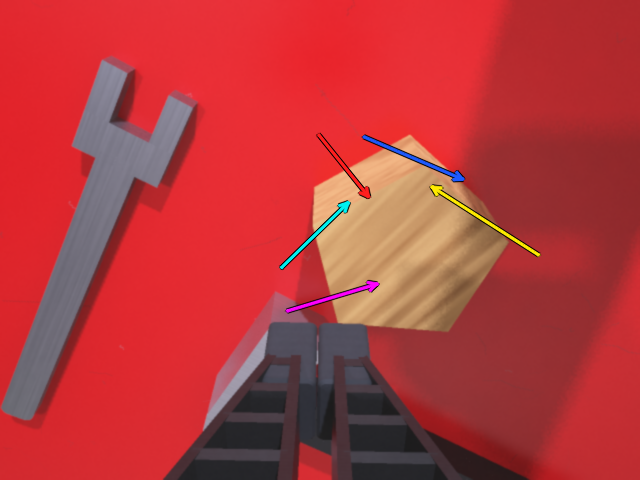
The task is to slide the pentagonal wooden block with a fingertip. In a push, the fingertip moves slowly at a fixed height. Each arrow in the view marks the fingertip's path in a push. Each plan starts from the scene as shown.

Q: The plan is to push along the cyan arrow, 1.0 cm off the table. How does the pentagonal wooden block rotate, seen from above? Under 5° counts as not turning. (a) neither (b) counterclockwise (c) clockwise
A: c

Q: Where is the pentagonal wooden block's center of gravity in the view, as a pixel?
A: [400, 239]

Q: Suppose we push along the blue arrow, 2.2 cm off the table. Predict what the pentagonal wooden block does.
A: It slides, and turns clockwise by about 35° (seen from above).
